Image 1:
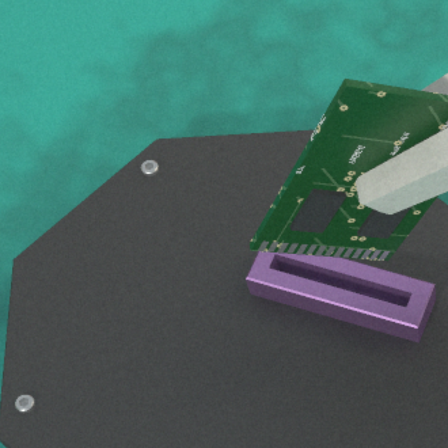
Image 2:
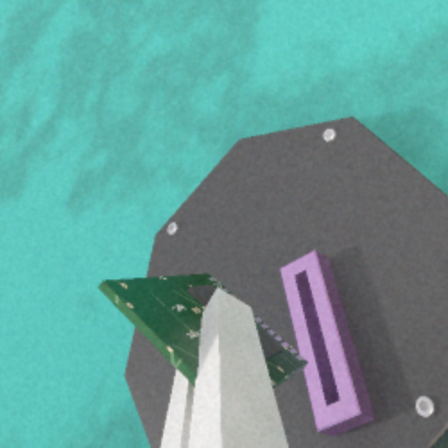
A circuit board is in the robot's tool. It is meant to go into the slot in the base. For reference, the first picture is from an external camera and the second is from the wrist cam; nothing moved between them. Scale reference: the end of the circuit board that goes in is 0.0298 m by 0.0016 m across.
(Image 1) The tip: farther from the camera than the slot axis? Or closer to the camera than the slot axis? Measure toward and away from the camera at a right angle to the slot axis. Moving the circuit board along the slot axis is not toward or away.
Closer
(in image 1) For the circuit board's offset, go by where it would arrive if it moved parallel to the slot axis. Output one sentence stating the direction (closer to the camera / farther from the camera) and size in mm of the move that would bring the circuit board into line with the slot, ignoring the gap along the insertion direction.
Move it 4 mm farther from the camera.
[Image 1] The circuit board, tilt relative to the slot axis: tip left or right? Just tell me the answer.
Left
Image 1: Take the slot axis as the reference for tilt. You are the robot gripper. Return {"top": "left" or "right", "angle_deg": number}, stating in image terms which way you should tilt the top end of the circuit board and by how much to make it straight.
{"top": "left", "angle_deg": 27}
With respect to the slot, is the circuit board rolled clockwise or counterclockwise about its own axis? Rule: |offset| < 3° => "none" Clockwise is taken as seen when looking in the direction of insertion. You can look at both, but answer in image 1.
Counterclockwise
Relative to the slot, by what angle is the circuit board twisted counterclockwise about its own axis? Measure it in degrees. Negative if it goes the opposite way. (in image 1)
30
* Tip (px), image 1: [320, 253]
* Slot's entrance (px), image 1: [340, 280]
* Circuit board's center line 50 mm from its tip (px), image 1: [423, 100]
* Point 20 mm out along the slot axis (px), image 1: [330, 230]
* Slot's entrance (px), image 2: [315, 332]
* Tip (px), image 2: [255, 318]
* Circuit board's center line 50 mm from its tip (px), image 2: [164, 344]
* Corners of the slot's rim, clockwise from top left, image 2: [294, 275], [305, 269], [340, 400], [326, 406]
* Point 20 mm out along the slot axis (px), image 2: [268, 309]
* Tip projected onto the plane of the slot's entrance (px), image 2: [298, 339]
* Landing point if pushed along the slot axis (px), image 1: [330, 298]
